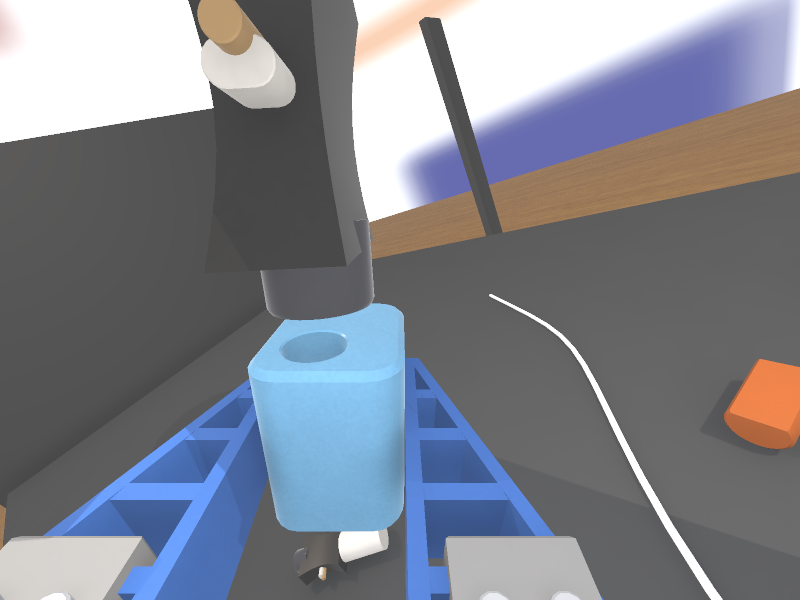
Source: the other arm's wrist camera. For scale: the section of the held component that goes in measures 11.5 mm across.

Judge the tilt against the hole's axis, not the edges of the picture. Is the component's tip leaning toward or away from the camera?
It's leaning toward the camera.

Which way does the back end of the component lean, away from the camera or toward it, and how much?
Away from the camera, 6 degrees.

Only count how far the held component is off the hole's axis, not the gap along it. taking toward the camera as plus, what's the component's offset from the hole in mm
+26.0 mm

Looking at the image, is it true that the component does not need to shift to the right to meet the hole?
Yes

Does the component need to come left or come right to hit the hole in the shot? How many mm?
Left, 1.6 mm

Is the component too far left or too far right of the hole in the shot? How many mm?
Right, 1.6 mm
